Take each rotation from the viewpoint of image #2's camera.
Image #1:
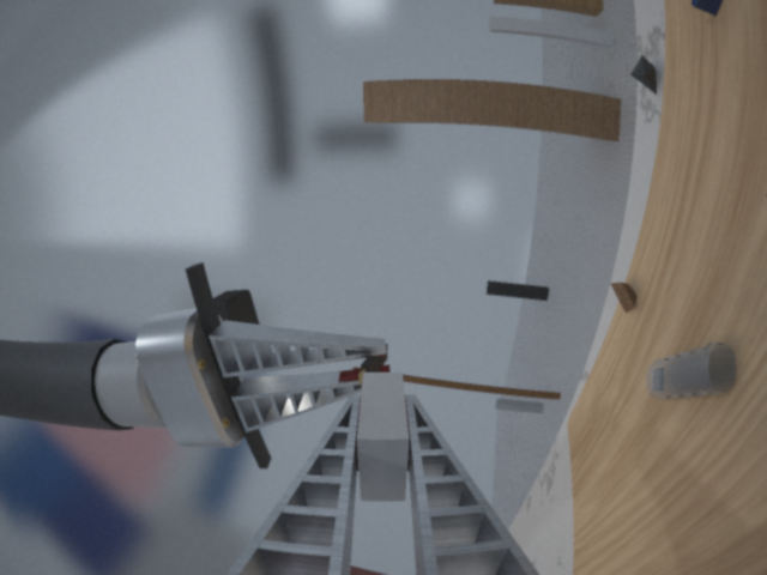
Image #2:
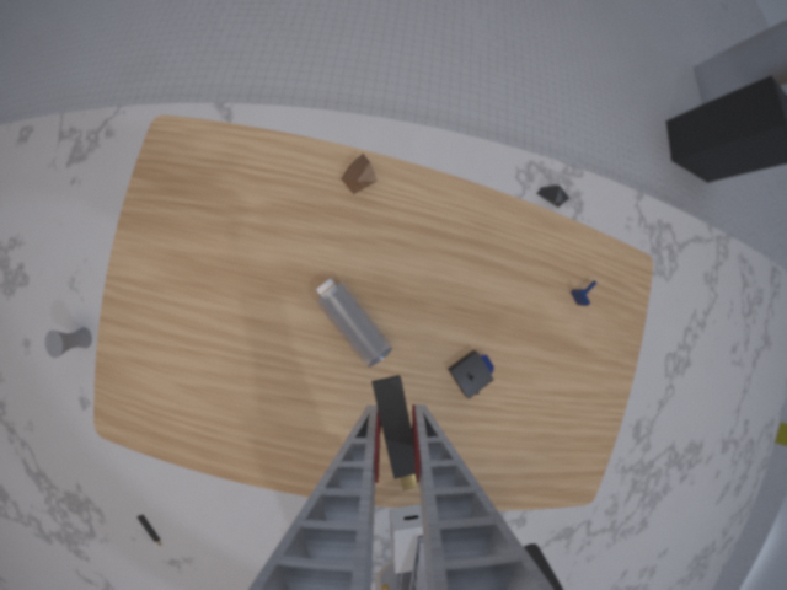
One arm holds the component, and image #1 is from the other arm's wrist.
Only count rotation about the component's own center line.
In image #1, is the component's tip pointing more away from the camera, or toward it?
Toward
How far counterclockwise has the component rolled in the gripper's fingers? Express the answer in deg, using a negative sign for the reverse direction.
9
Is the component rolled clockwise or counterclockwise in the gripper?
Counterclockwise
